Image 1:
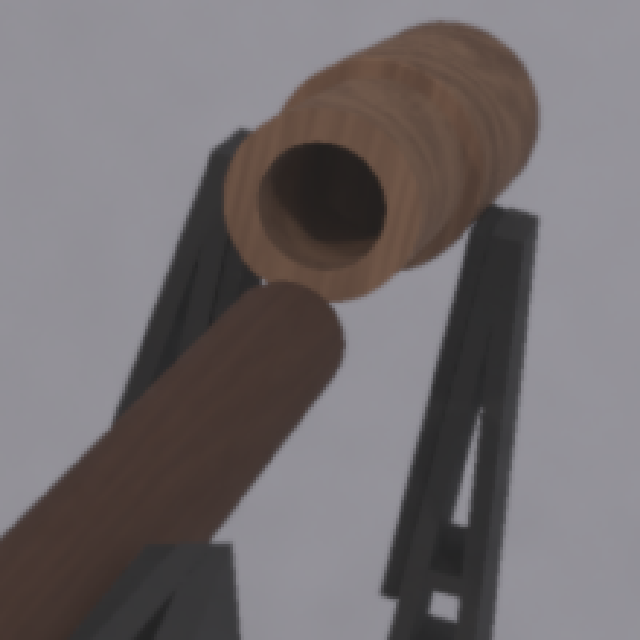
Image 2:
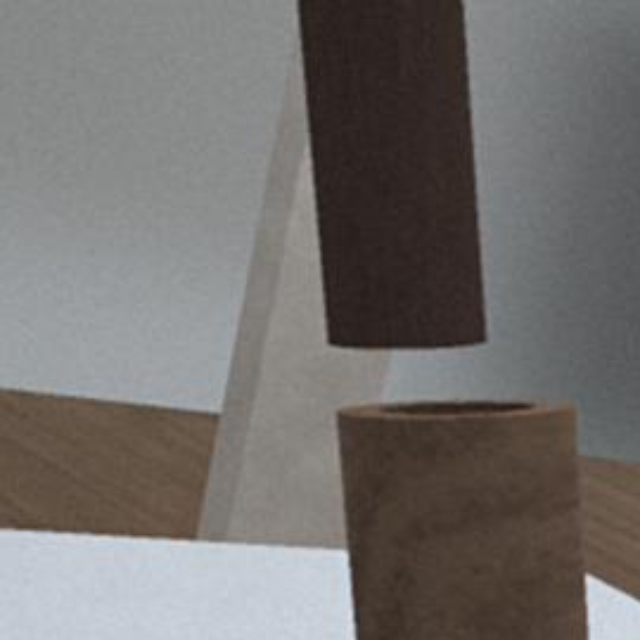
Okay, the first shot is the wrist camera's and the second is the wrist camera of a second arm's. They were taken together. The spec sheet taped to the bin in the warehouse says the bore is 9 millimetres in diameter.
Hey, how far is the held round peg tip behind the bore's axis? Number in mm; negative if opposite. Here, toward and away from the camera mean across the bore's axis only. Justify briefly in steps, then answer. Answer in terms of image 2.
Image 2: tip at (408, 342), bore at (457, 408)
Image 1: tip at (285, 340), bore at (321, 206)
Let g be the gap along the axis, d the offset away from image 2's camera, and s the offset to the right in image 2
s ≈ -2.4 mm
In image 2 it looks 3.7 mm out along the axis: 1.0 g + 0.08 d = 3.7
In image 1 it looks 5.8 mm across the axis (down is positive): -0.84 d + 0.55 s = 5.8
Solving: g = 4.4 mm, d = -8.5 mm
Answer: -8.5
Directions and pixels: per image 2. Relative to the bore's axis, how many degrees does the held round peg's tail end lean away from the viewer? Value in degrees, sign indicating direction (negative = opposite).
-3
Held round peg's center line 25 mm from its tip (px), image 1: (191, 448)
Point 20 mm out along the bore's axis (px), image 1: (253, 256)
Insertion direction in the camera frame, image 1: [-0.01, -0.28, 0.96]
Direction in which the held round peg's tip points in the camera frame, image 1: [-0.01, -0.33, 0.95]
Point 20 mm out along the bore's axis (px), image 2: (432, 60)
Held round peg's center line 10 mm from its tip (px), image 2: (393, 155)
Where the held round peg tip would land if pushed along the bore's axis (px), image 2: (414, 421)
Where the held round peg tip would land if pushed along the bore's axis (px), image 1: (299, 327)
